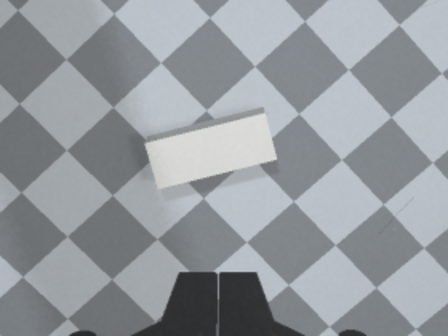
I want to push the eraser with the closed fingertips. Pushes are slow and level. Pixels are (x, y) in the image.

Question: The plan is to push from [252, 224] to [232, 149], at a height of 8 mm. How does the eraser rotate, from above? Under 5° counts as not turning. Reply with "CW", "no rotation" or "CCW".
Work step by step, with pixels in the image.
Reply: In the image, it goes mostly up.
The center of mass is at [211, 147].
The push's line passes right of the center of mass.
Pushing up, right of the center of mass, turns it counterclockwise.
Answer: CCW
